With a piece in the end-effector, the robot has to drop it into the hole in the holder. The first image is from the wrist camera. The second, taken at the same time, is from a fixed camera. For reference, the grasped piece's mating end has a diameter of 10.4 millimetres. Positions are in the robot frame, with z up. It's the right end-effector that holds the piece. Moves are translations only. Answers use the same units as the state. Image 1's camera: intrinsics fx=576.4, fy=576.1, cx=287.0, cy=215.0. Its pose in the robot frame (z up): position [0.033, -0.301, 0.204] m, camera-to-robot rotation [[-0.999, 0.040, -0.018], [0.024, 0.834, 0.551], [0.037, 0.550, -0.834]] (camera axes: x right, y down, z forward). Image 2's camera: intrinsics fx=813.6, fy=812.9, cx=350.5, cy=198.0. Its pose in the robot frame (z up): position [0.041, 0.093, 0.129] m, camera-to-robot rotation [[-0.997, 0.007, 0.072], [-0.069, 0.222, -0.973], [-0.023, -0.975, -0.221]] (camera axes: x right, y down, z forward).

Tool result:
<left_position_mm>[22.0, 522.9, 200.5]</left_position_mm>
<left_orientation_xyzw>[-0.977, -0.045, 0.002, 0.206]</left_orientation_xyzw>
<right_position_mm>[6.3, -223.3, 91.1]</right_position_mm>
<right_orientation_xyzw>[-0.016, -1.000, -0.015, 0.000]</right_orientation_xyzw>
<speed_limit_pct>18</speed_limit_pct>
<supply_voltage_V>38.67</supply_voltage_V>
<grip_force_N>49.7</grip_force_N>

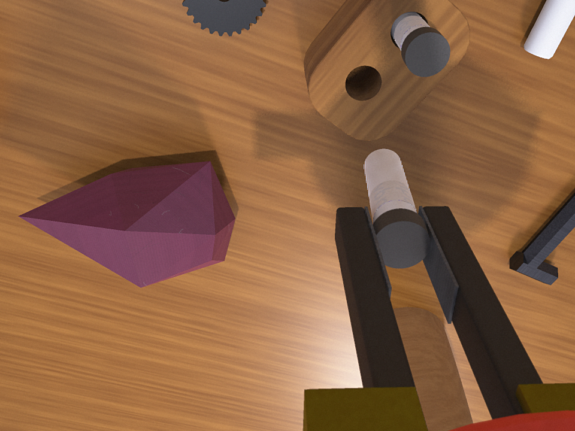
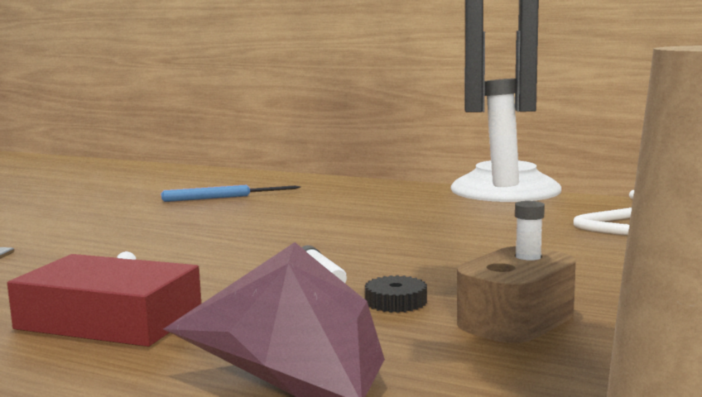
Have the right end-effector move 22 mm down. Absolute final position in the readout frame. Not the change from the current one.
[6.3, -223.3, 69.1]

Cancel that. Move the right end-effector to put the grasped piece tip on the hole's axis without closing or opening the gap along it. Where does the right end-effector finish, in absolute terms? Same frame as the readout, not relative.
[6.6, -233.2, 91.1]
